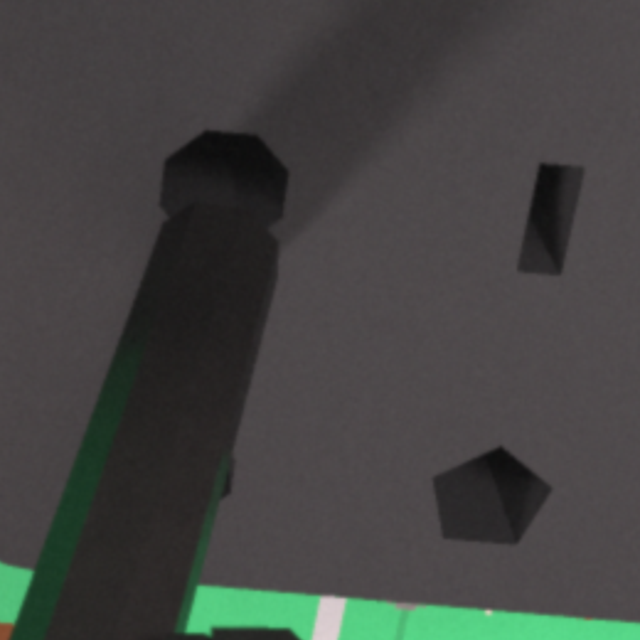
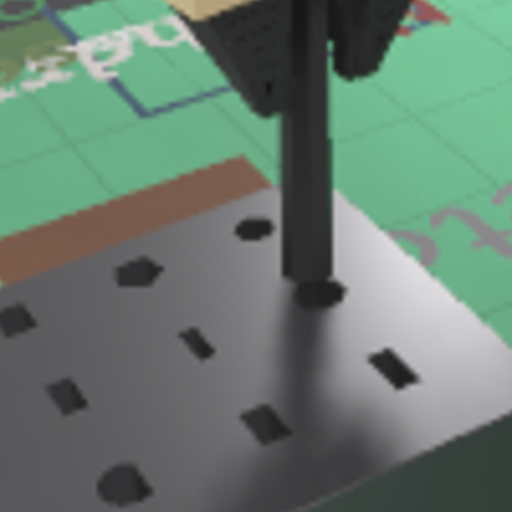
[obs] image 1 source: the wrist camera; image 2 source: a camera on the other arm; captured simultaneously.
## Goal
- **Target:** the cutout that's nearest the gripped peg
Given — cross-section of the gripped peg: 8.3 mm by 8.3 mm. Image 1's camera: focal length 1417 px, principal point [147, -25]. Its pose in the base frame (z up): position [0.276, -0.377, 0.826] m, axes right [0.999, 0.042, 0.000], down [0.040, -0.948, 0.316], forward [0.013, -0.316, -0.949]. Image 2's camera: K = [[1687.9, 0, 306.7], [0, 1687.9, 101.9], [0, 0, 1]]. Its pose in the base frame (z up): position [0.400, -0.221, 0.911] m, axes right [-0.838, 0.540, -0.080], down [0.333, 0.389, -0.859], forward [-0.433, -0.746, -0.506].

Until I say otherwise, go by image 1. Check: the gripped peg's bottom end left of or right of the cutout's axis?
Left
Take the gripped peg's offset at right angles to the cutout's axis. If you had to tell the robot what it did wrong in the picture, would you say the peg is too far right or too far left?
I'd say it's too far left.
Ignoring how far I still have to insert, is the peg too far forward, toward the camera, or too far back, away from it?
It's too far back.
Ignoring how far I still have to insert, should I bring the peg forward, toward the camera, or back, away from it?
I should bring it forward.
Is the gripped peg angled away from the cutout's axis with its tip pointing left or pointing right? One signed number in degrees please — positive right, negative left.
16
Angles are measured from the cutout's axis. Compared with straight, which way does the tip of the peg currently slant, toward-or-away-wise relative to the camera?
Toward the camera
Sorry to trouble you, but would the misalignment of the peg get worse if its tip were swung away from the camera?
No
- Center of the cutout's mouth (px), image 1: [223, 188]
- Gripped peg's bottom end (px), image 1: [220, 249]
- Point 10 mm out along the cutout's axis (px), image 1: [231, 260]
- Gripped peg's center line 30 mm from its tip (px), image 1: [99, 636]
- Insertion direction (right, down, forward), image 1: [0.00, -0.32, 0.95]
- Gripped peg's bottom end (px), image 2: [306, 275]
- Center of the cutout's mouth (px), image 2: [319, 294]
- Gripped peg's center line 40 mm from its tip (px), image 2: [304, 46]
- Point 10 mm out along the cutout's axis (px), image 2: [315, 246]
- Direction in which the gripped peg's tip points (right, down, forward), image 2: [0.01, 0.99, 0.17]
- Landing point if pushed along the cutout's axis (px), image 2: [307, 283]
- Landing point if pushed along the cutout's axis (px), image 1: [219, 238]
